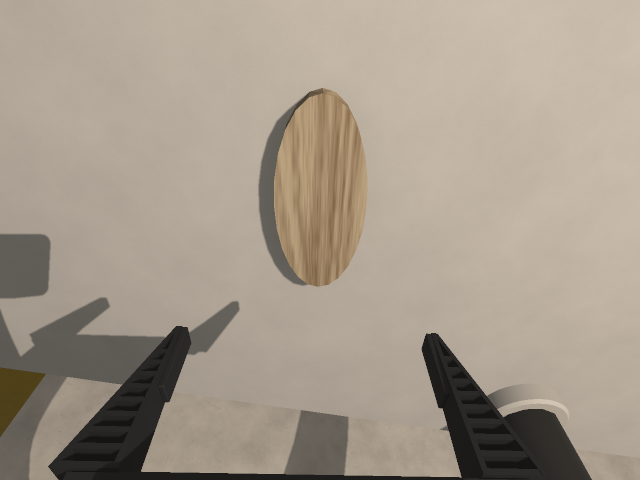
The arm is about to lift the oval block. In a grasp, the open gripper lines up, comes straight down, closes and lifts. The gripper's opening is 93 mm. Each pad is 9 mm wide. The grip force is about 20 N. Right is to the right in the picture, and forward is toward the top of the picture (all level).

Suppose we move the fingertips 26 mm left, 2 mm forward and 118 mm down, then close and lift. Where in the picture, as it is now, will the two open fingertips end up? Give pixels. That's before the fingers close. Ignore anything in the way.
[202, 193] and [342, 198]

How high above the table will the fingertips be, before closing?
7 mm

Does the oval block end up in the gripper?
No
